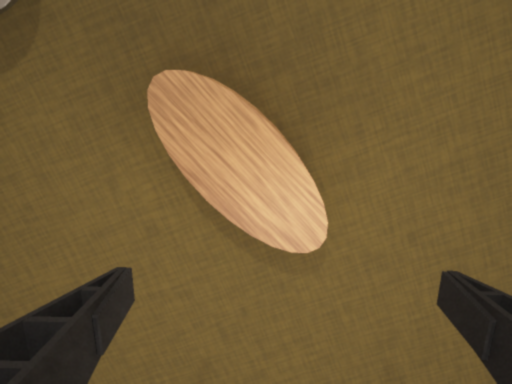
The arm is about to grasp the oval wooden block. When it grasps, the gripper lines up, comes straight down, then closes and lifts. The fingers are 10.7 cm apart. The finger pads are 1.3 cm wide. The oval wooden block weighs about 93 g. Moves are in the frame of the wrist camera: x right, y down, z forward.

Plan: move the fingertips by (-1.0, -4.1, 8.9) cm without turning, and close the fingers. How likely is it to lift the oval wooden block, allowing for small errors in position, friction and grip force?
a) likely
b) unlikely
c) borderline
a

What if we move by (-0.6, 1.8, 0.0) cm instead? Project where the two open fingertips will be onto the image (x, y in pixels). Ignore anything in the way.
(117, 334) and (422, 337)

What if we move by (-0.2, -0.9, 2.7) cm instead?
(150, 246) and (402, 249)
